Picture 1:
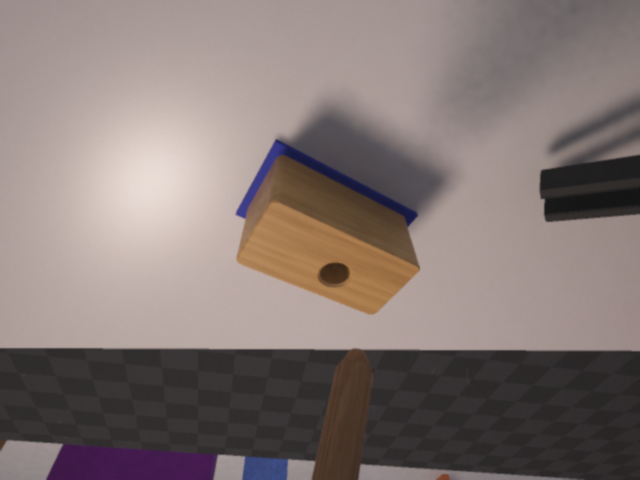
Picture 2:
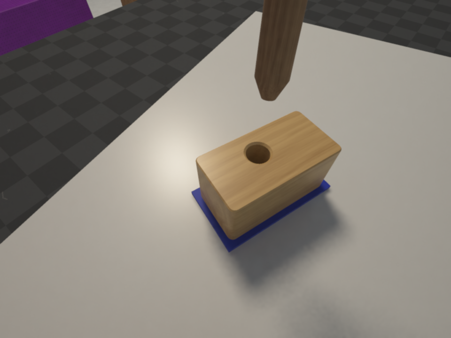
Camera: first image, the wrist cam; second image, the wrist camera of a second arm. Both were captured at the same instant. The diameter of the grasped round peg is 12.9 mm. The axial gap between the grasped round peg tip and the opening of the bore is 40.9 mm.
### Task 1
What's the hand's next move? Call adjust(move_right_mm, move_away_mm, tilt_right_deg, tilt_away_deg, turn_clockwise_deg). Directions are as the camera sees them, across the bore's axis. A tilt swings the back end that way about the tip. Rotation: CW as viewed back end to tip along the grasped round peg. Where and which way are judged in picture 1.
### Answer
adjust(-6.4, 1.2, 14, -3, 0)
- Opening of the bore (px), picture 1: [335, 275]
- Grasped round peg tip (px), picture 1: [357, 352]
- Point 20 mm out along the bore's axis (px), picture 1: [337, 310]
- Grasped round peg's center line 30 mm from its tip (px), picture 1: [341, 440]
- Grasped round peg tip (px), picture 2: [268, 97]
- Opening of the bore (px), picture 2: [258, 152]
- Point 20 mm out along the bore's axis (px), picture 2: [263, 125]
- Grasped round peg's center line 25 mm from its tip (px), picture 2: [281, 22]
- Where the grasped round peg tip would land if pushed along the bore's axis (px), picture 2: [256, 162]
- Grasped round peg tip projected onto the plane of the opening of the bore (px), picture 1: [349, 272]
